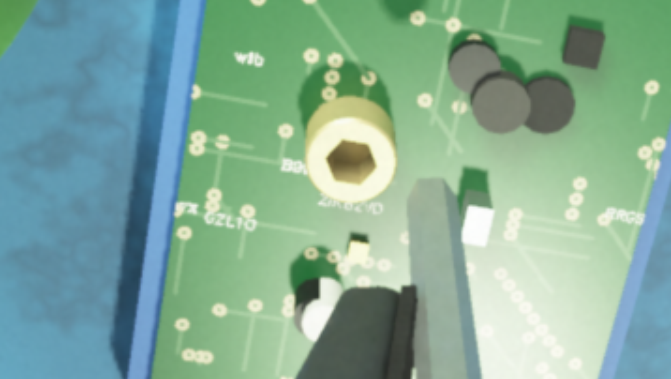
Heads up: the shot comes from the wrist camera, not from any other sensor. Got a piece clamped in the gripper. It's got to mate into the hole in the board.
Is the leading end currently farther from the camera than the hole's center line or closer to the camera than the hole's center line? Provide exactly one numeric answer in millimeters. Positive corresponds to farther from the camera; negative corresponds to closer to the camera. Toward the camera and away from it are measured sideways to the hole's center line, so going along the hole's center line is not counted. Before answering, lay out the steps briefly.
Leading end at (431, 197), hole at (351, 162)
Gap along the axis ≈ 16.9 mm
Pushed straight in, it lands at (425, 145)
Its miss has a component of 13.5 px closer to the camera
Scale that way ≈ 7.12 px/mm
Offset = 13.5 / 7.12 = 1.9 mm
Final answer: -1.9
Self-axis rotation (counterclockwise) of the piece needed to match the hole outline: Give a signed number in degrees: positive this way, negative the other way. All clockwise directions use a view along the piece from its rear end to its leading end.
-15
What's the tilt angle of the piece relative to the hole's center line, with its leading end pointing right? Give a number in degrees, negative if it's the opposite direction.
1
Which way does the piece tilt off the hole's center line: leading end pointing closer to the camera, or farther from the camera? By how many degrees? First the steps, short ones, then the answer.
If it were straight, the piece would be seen about 24° from end-on
It's seen about 18° from end-on
Its rear end leans 24 - 18 = 6° closer to the camera, so its leading end points farther from the camera
Final answer: farther, 6 deg
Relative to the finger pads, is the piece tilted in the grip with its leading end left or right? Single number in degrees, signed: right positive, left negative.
-5
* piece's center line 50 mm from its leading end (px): (447, 366)
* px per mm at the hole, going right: 7.8
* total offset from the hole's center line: 9.9 mm
